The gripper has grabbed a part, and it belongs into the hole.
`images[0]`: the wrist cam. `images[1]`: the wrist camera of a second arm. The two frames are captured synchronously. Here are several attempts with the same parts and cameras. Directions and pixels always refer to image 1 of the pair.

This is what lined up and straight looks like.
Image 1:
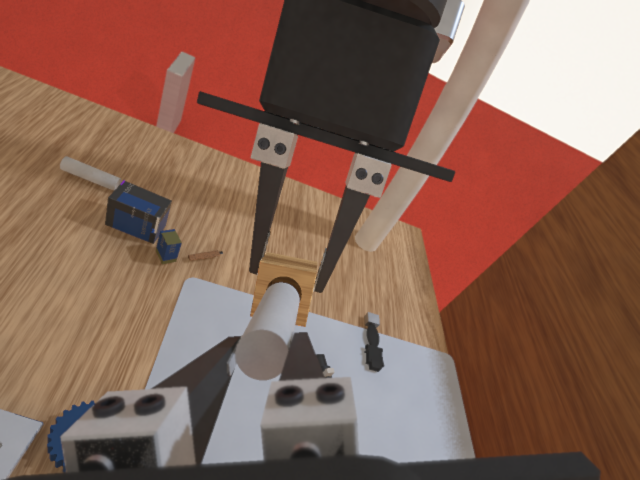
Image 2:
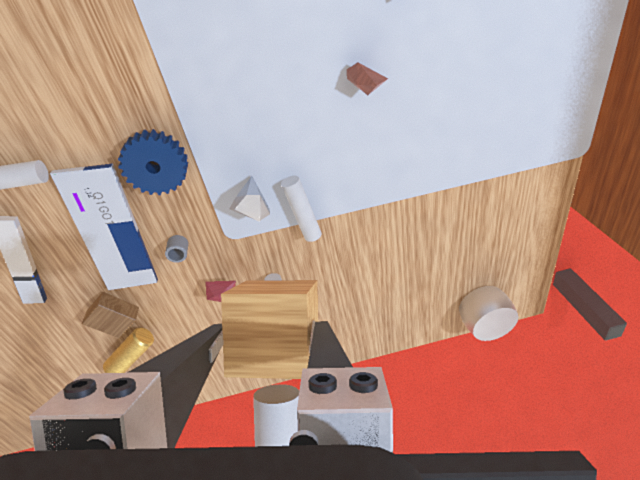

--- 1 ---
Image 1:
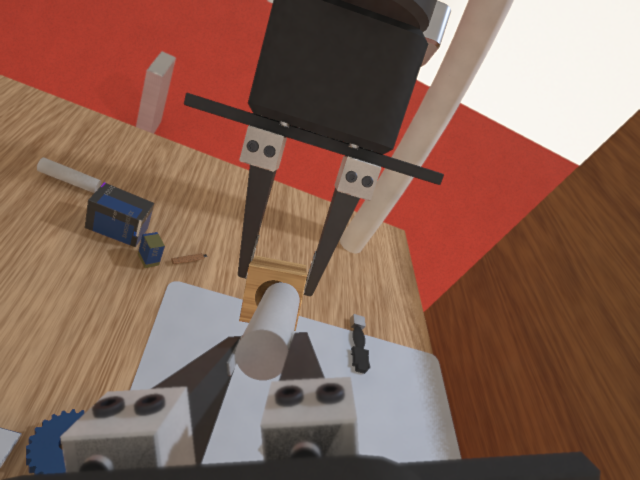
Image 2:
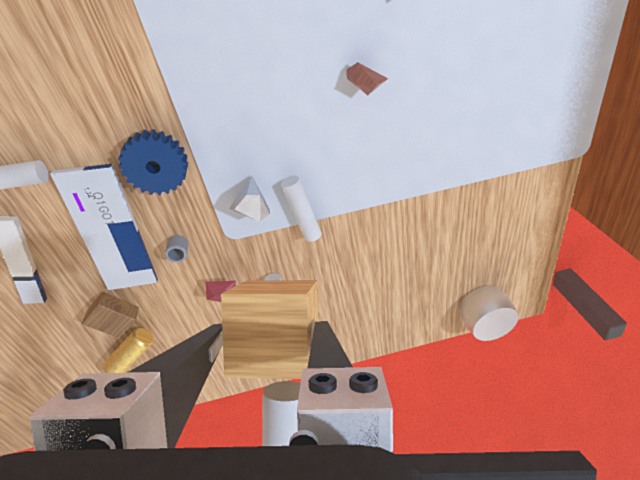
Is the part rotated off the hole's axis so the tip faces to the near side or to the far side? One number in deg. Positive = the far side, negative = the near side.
-1
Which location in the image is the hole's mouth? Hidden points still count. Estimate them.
(273, 298)
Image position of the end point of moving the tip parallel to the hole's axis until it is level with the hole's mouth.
(282, 295)
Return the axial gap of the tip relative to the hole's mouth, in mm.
9.2 mm

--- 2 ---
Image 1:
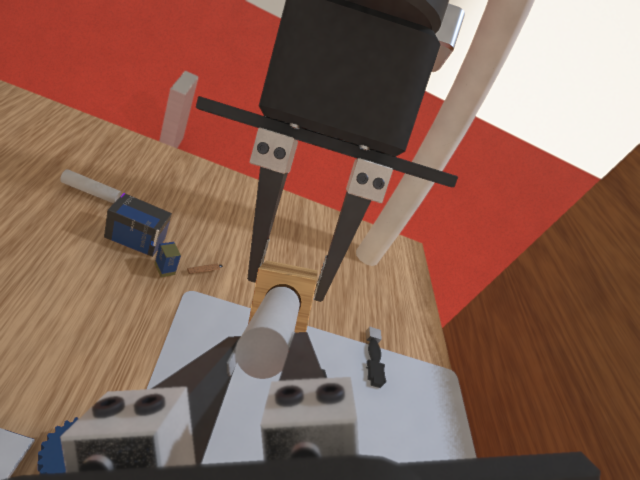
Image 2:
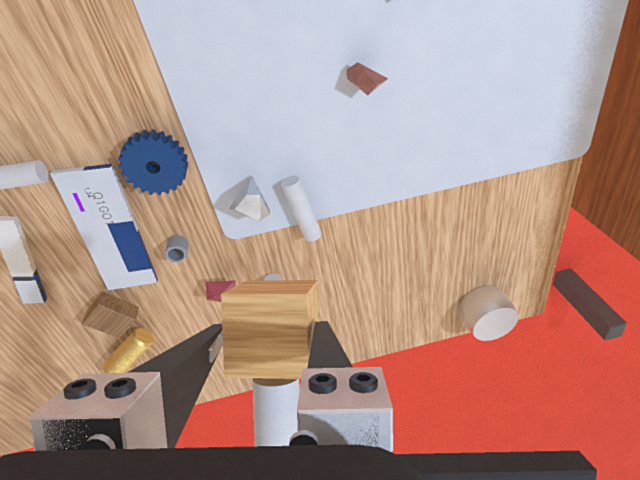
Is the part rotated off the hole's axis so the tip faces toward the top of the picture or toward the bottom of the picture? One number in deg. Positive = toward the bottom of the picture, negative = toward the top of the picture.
0
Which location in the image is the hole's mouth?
(282, 302)
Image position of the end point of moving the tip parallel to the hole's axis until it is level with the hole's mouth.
(282, 302)
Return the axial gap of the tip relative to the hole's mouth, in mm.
5.0 mm

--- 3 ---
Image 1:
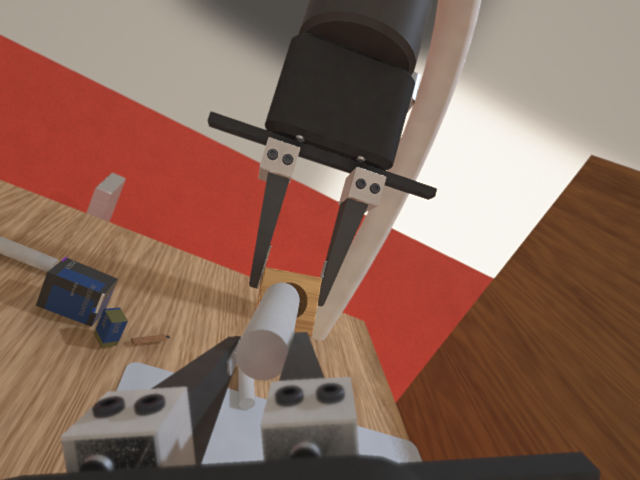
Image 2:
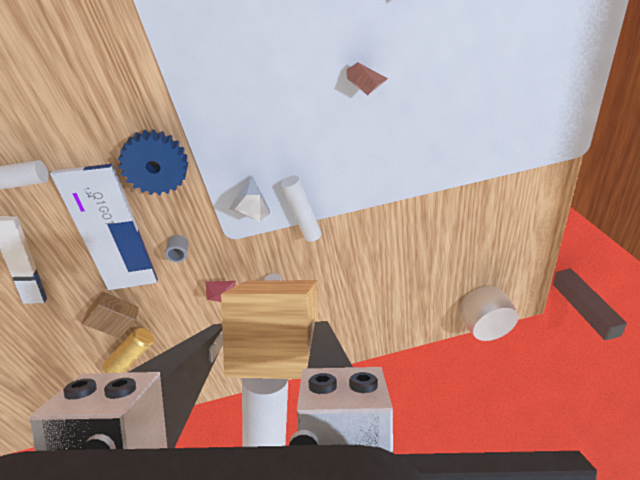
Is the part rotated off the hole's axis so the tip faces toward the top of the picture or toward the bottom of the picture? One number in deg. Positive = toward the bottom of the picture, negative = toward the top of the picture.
-18
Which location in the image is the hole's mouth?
(289, 301)
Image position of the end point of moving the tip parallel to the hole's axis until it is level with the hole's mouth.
(280, 300)
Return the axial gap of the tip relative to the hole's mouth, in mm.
5.6 mm

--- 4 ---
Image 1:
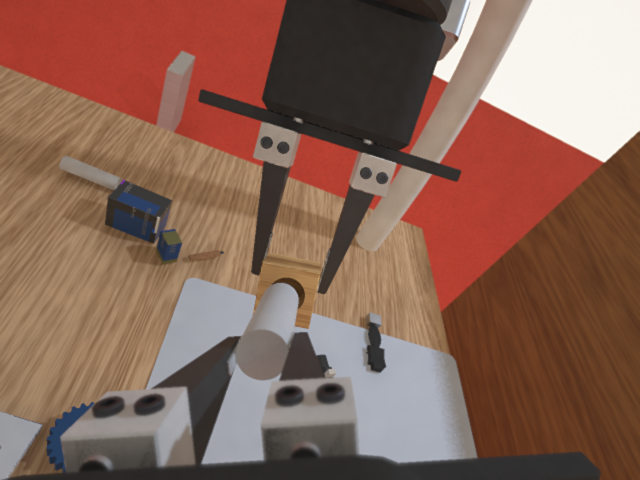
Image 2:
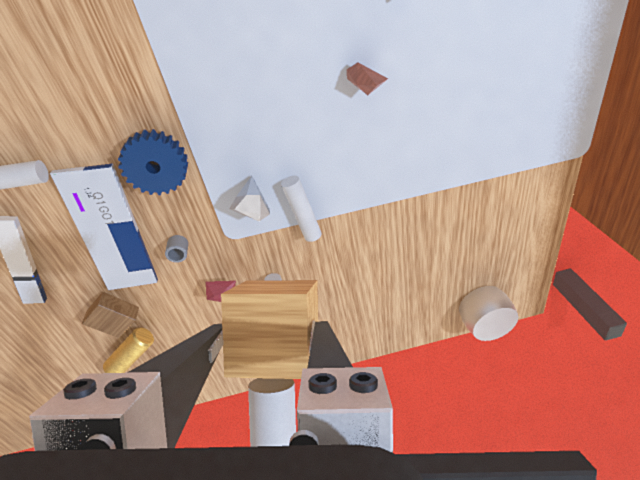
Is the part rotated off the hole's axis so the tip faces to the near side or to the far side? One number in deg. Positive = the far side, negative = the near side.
0
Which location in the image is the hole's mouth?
(286, 295)
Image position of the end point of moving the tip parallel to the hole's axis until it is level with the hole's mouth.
(282, 296)
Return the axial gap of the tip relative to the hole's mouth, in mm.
8.0 mm

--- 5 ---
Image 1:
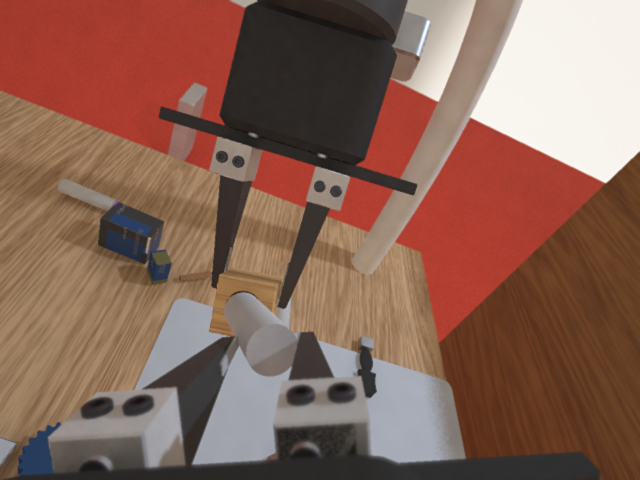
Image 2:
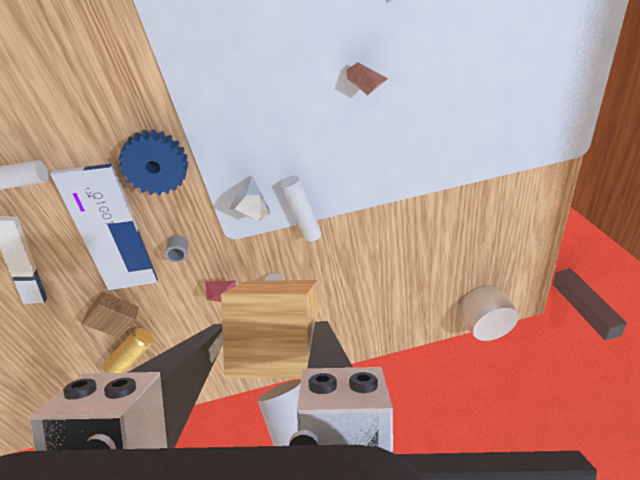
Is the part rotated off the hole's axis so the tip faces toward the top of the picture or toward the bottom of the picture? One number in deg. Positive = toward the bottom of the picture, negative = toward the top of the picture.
1
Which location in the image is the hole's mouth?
(243, 308)
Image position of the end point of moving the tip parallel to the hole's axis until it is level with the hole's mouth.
(246, 306)
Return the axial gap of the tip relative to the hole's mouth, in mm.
9.3 mm
